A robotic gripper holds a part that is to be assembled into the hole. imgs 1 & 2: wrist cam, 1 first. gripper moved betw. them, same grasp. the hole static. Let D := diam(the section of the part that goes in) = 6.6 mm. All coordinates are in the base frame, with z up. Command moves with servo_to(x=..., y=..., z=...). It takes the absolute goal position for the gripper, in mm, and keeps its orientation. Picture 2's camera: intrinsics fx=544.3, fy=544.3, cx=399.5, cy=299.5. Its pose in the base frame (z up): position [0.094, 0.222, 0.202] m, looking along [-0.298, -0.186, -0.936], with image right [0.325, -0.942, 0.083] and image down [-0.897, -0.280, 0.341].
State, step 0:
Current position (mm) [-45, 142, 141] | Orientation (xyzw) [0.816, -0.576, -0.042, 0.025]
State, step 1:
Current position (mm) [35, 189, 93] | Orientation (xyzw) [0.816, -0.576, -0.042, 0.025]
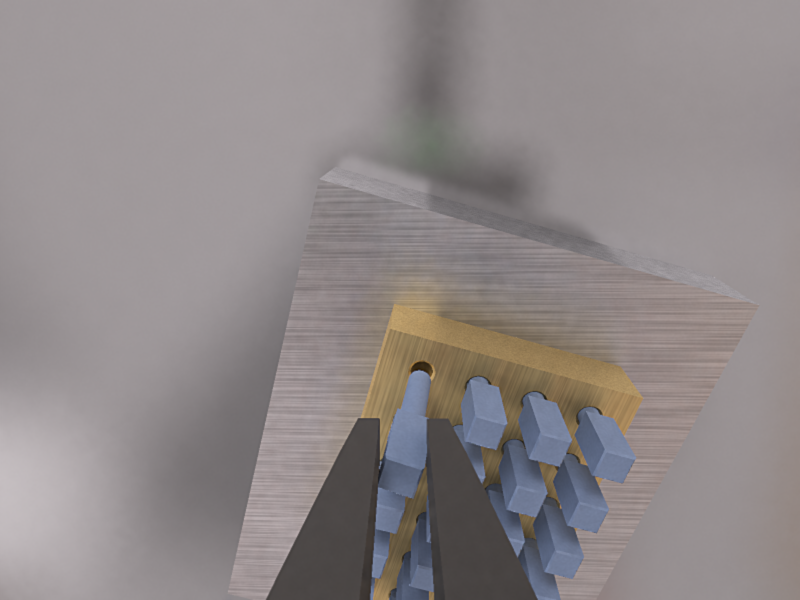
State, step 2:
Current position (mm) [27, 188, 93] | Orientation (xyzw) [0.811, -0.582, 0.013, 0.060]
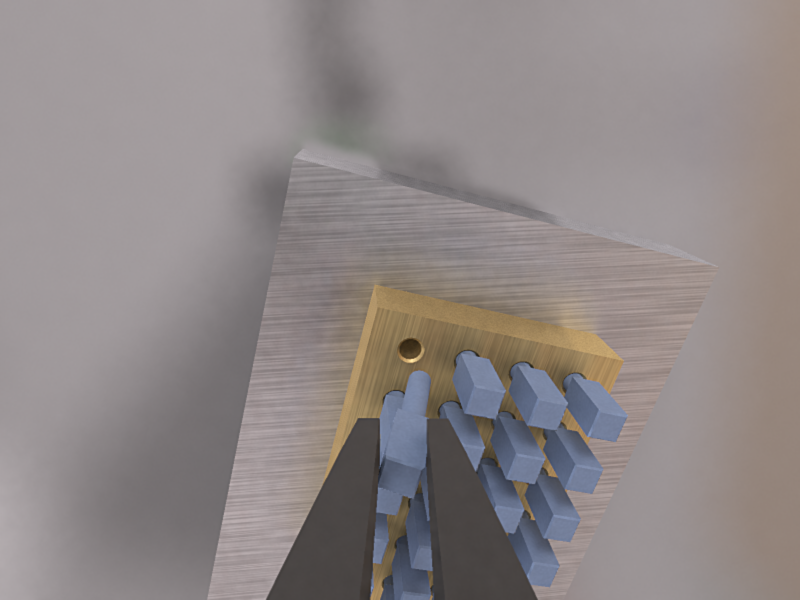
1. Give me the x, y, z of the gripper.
[27, 188, 93]
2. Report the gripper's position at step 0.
[-45, 142, 141]
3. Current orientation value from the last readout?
[0.811, -0.582, 0.013, 0.060]
